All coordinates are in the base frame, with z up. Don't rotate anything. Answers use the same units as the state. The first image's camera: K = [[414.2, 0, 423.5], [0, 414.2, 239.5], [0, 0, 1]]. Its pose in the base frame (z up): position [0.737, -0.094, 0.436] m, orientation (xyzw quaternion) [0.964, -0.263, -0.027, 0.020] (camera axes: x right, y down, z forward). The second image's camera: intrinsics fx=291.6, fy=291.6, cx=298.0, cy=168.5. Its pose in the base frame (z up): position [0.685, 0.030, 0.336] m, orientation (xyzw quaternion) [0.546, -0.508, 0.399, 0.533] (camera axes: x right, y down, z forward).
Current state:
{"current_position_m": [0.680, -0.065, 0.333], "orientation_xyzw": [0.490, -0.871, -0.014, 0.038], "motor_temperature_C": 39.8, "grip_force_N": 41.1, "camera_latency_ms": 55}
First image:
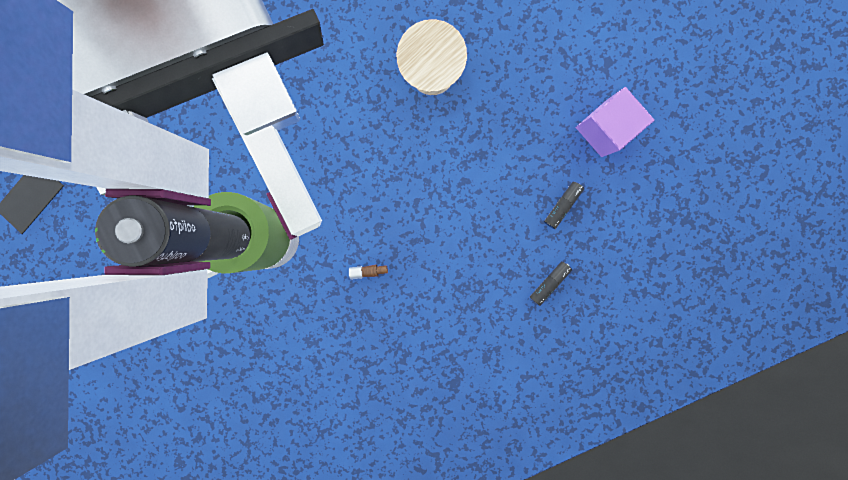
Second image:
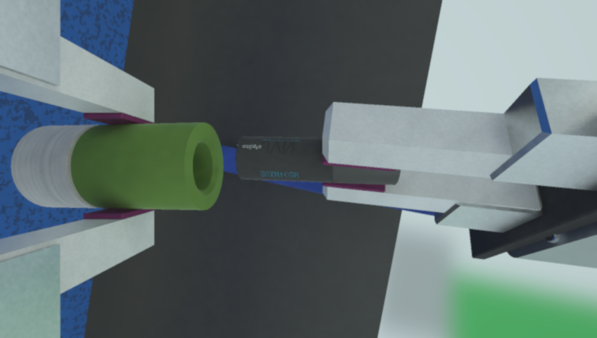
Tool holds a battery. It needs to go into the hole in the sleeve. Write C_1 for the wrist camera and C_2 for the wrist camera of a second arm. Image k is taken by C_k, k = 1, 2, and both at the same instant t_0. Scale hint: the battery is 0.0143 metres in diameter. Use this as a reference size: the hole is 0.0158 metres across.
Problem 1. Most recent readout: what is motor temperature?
39.8 C
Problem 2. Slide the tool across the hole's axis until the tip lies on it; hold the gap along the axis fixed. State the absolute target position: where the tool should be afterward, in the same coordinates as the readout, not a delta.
[0.677, -0.061, 0.333]
